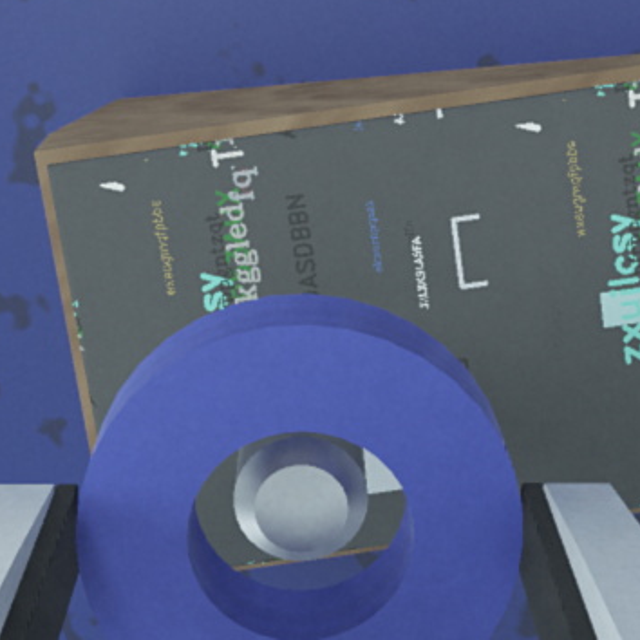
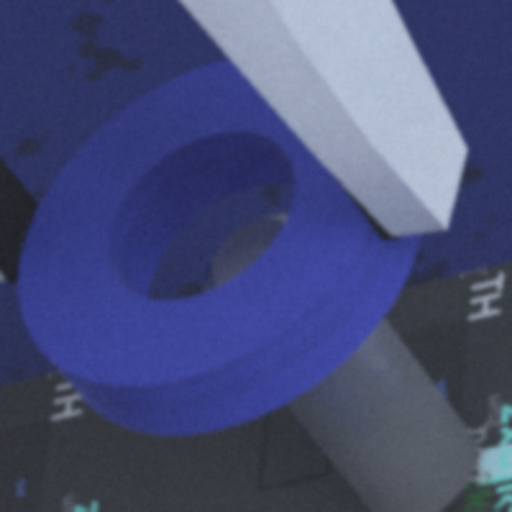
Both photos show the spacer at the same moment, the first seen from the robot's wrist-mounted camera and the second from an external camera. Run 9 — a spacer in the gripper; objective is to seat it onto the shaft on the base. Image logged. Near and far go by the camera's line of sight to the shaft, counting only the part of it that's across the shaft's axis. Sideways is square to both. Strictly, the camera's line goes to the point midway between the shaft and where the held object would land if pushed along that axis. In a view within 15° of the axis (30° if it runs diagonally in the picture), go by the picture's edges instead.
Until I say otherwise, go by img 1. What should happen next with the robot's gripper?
It's lined up and straight, so guide it straight on.
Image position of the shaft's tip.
(301, 509)
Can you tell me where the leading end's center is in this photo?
(300, 492)
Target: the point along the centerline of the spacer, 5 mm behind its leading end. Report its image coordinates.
(300, 518)
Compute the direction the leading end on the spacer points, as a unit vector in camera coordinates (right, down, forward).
[-0.04, -0.19, 0.98]
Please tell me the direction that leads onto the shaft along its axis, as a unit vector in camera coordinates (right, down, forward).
[-0.04, -0.19, 0.98]
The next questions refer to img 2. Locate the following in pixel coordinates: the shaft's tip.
(253, 255)
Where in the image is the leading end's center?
(241, 266)
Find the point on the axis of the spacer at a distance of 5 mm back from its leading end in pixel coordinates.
(218, 236)
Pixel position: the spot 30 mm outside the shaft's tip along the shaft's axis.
(107, 66)
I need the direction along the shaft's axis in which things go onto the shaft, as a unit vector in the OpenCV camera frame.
[0.34, 0.66, 0.67]
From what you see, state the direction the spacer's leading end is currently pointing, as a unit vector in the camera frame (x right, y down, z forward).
[0.34, 0.65, 0.68]
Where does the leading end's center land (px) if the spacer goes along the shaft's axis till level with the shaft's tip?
(248, 274)
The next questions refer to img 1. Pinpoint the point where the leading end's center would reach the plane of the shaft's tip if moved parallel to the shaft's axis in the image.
(301, 486)
